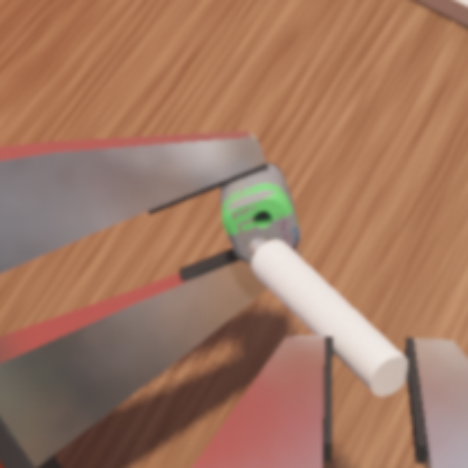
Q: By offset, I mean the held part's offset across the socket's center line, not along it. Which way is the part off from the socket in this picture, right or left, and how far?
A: Left, 2.0 mm
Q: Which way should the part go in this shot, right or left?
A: It should go right.
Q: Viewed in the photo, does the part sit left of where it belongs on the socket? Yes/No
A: Yes
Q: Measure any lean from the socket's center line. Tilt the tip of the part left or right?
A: Right
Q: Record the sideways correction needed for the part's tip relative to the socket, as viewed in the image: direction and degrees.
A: Right, 23°
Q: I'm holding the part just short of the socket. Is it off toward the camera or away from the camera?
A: It's off away from the camera.
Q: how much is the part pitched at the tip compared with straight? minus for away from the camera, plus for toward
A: +3°
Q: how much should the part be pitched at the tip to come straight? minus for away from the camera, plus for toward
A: -3°
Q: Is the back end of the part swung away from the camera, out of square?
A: Yes
